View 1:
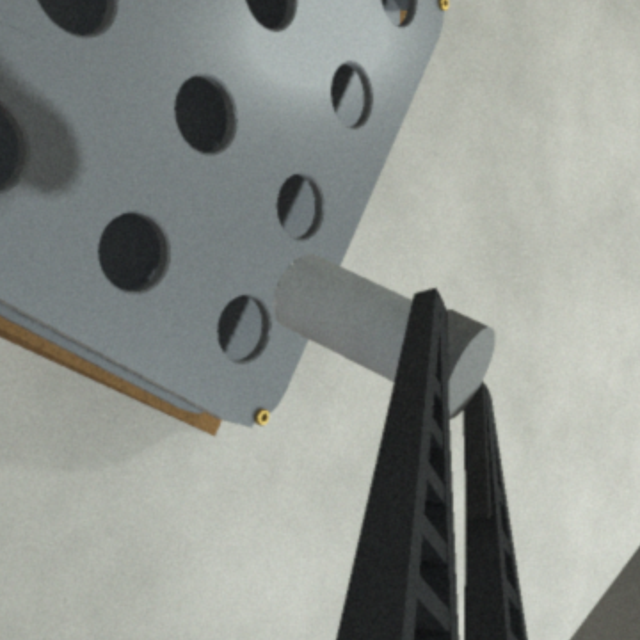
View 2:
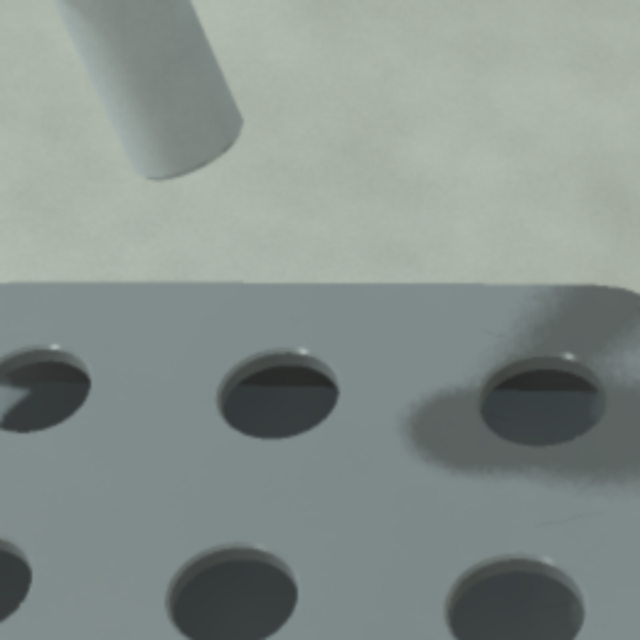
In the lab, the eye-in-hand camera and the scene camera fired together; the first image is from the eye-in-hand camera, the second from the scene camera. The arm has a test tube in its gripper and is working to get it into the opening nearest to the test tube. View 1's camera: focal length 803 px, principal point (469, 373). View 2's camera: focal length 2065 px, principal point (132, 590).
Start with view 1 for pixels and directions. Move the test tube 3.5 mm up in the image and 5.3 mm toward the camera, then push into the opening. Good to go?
Not yet. Swing the test tube's tail end 16 degrees up in the image and 11 degrees toward the camera, pivoting on its tip. Then make that move, and slide it straight in.

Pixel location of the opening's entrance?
(135, 252)

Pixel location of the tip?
(296, 288)

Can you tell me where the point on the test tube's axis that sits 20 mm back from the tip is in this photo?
(374, 326)

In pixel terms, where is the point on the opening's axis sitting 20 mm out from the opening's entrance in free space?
(192, 259)

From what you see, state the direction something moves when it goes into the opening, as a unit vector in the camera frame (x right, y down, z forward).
[-0.85, -0.15, 0.51]

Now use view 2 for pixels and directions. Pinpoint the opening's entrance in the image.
(278, 392)

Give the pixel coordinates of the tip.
(190, 150)

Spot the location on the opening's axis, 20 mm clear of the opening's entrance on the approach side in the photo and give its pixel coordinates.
(260, 297)

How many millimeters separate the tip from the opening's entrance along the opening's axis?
46.8 mm

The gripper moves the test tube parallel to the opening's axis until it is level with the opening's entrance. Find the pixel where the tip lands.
(240, 387)

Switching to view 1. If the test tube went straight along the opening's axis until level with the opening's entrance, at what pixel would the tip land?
(153, 269)

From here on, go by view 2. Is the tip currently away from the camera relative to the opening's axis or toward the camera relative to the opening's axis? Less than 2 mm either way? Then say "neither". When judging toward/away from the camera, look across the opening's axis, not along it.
away

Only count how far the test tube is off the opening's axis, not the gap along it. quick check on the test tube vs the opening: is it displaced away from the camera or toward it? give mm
away from the camera, 2.8 mm

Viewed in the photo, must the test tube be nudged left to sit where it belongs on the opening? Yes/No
No

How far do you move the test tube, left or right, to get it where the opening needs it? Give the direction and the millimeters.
5.7 mm right

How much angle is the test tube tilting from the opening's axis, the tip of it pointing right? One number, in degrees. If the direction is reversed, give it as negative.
12

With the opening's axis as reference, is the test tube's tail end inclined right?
no
